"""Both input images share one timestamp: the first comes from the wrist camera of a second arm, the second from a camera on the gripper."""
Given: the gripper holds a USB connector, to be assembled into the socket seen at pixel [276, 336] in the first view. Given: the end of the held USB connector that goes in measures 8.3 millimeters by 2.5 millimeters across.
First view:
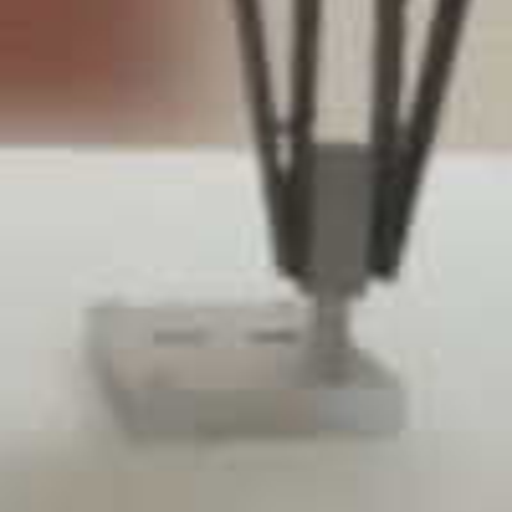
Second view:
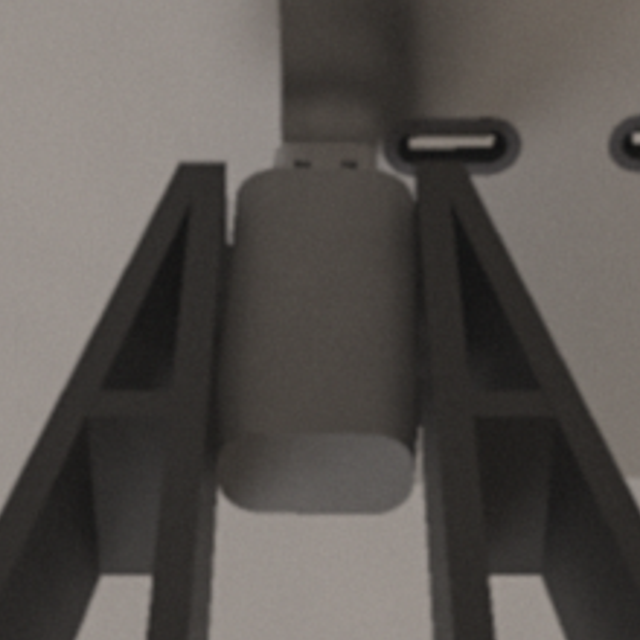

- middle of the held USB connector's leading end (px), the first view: (329, 333)
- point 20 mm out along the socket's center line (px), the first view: (279, 231)
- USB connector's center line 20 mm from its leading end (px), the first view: (336, 228)
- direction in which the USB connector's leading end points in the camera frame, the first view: [-0.07, 1.00, -0.02]
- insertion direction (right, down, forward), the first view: [-0.02, 1.00, 0.07]
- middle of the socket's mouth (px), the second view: (452, 147)
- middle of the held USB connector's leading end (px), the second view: (326, 154)
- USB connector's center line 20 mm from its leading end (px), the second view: (321, 312)
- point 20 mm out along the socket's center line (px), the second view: (479, 286)
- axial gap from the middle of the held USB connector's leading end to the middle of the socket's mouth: 0.0 cm
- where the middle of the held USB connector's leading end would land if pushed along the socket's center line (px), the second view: (326, 151)
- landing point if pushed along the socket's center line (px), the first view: (329, 335)

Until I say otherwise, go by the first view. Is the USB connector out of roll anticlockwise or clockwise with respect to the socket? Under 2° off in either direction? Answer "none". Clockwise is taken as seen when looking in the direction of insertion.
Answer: none

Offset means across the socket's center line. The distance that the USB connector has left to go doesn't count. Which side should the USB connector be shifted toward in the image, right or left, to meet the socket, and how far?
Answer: Left, 10 mm

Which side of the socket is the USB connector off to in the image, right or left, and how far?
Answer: Right, 10 mm

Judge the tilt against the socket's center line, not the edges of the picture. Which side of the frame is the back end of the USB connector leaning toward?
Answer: Right

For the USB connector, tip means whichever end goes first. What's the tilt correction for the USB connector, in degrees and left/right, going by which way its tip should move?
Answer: 2° right

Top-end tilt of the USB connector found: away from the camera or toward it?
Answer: The top end is tilted 5° away from the camera.

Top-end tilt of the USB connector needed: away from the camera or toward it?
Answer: The top end needs tilting 5° toward the camera.

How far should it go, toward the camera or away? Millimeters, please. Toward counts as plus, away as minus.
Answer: +2 mm

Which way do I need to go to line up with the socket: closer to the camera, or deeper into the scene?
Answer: Closer to the camera.

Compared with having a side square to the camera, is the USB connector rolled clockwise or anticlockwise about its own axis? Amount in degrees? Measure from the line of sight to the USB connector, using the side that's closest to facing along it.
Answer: Unclear from this view: probably between 27° clockwise and 27° anticlockwise. A closer look or another angle would help.
